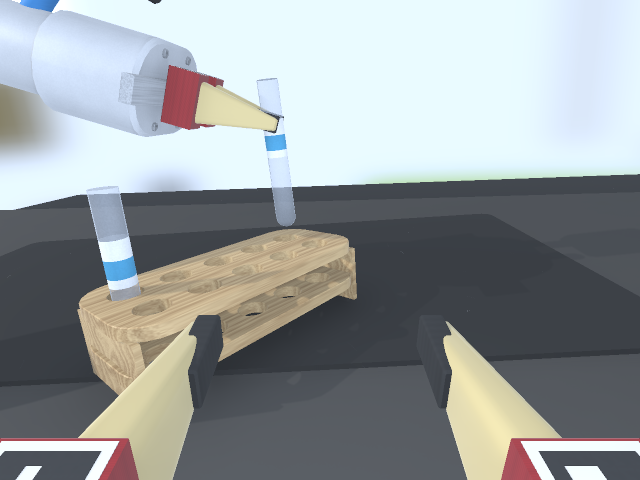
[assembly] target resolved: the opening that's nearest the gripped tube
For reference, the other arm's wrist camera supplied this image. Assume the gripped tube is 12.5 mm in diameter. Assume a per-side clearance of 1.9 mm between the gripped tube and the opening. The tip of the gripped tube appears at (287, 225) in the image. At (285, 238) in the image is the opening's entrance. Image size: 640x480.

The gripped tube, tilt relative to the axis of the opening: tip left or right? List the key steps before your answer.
Tip at (287, 225)
50 mm back along its center line: (276, 148)
If it were straight, that would be at (279, 147)
The difference has a component of 3.3 px left
At about 1.62 px/mm, that's 3.3 / 1.62 = 2.0 mm
Its top leans asin(2.0 / 50) = 2° that way, so its tip points right
Answer: Right
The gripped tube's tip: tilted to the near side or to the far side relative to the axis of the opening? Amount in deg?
2° to the far side
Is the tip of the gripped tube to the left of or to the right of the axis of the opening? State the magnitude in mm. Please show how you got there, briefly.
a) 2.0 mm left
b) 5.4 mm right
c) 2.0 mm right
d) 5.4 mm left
Tip at (287, 225), opening at (285, 238)
Gap along the axis ≈ 7.1 mm
Pushed straight in, it lands at (288, 236)
Its miss has a component of 3.1 px right
Scale that way ≈ 1.53 px/mm
Offset = 3.1 / 1.53 = 2.0 mm
Answer: c
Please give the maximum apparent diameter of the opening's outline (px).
25
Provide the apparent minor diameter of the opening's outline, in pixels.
7
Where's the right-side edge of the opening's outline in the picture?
(297, 236)
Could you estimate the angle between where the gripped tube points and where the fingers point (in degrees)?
68
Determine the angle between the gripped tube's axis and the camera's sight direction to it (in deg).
75
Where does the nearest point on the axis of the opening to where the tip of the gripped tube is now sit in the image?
(284, 227)
